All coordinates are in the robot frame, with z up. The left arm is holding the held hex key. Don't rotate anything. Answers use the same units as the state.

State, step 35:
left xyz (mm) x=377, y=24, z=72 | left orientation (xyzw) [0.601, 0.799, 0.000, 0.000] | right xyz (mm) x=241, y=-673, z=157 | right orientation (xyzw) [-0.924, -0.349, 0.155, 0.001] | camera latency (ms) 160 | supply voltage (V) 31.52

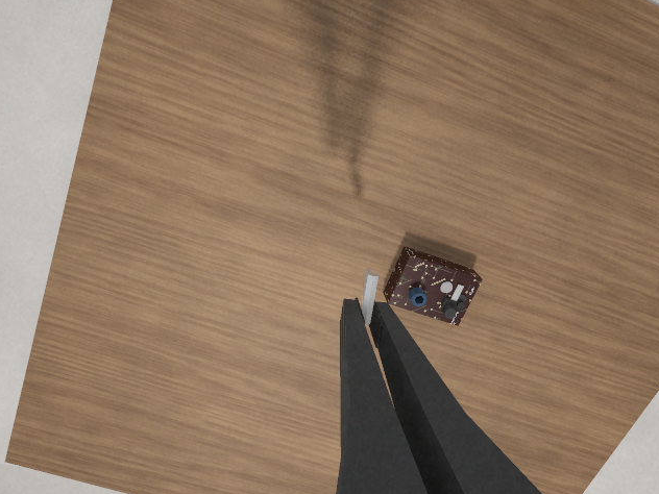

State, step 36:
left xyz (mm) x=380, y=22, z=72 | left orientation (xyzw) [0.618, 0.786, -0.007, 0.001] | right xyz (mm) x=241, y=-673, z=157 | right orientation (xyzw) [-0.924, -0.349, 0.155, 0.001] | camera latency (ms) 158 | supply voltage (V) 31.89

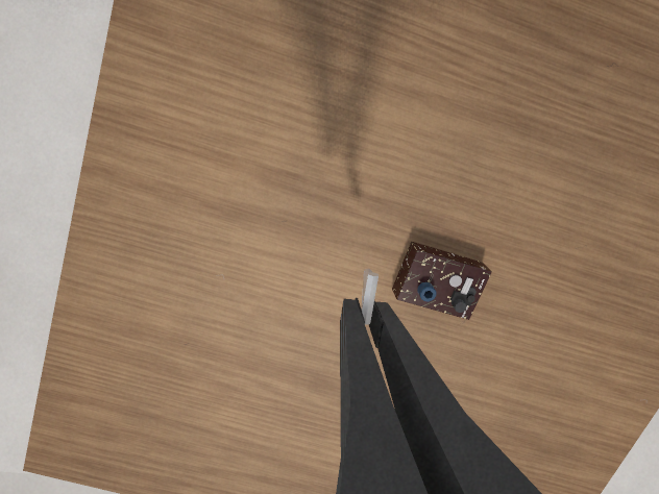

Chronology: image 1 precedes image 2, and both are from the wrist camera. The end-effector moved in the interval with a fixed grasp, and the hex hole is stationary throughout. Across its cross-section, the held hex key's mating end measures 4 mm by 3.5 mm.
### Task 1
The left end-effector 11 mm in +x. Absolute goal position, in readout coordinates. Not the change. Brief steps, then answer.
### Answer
Now at x=380, y=22, z=72
Move by x=11, y=0, z=0
x: 380 + 11 = 391
y: 22 + 0 = 22
z: 72 + 0 = 72
So: x=391, y=22, z=72
